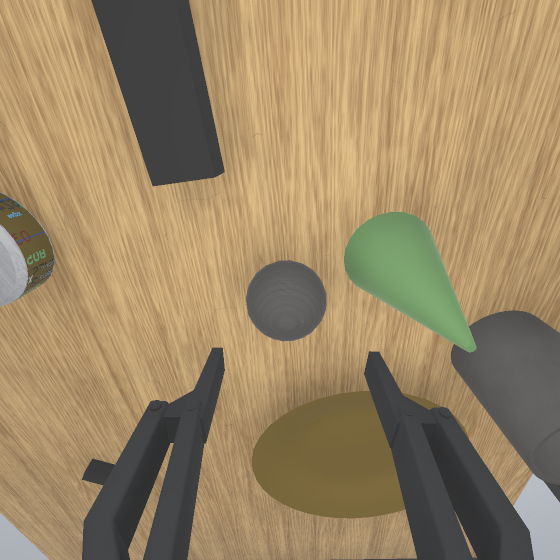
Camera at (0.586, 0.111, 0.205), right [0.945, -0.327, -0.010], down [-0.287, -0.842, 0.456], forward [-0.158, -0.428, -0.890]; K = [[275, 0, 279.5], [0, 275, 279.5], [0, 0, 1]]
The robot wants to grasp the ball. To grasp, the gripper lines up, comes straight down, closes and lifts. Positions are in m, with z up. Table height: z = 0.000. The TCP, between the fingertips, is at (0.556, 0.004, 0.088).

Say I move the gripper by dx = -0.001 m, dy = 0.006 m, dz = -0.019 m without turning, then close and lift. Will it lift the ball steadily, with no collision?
No

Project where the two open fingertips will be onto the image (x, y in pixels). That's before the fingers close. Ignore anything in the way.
(224, 330) and (354, 333)
